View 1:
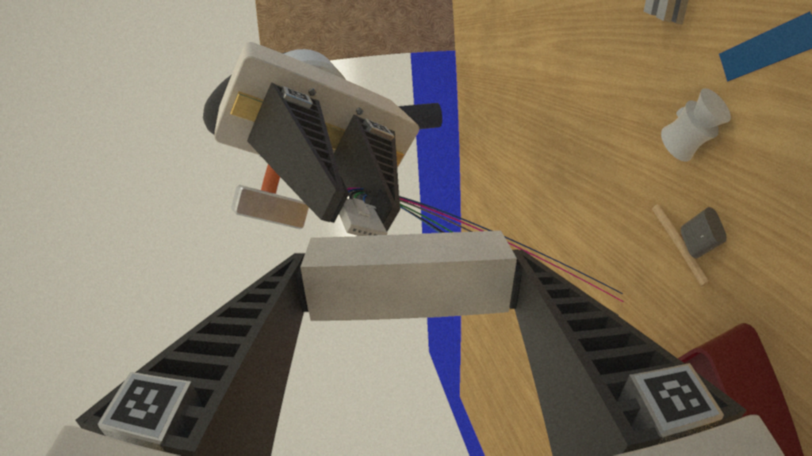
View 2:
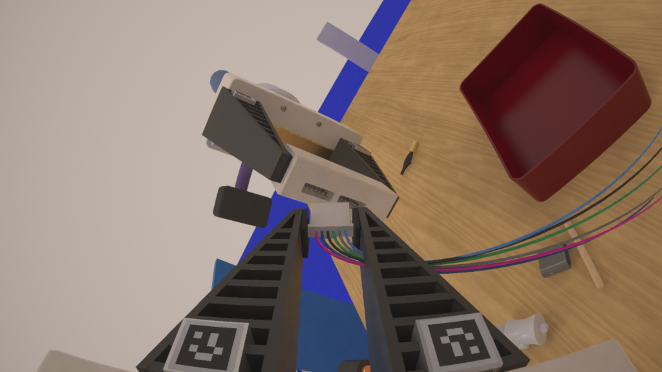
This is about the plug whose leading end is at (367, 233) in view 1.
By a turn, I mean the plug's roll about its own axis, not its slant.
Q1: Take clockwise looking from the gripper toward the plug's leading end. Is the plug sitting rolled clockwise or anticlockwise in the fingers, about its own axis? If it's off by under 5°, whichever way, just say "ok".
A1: ok

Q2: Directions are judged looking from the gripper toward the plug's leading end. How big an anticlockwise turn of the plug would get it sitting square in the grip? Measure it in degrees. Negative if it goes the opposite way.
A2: 0
